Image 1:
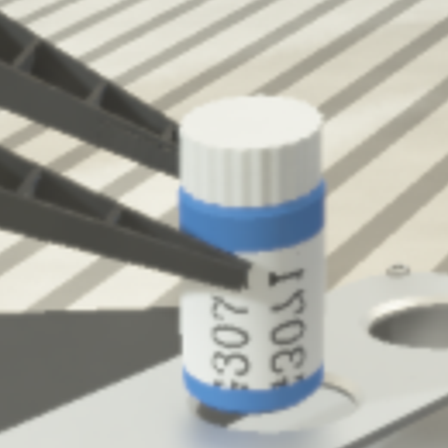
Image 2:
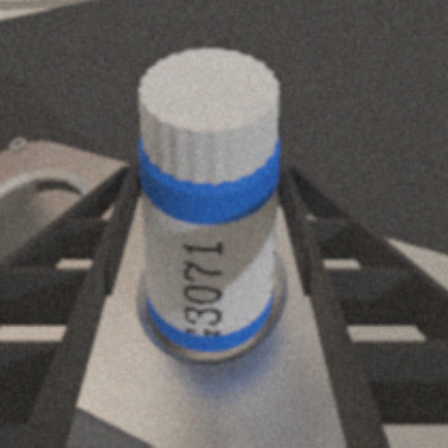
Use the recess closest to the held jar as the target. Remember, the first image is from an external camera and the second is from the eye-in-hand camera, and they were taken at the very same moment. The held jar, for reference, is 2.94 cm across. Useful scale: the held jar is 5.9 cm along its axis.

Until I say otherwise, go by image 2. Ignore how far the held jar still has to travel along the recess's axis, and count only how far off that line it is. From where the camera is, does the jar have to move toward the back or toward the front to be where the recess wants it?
back

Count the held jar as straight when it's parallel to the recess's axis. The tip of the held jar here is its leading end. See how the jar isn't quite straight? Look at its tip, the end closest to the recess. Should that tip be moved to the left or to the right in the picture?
Right

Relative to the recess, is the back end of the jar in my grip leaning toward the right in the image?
Yes

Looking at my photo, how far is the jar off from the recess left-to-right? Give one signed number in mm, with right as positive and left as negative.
-0.9 mm
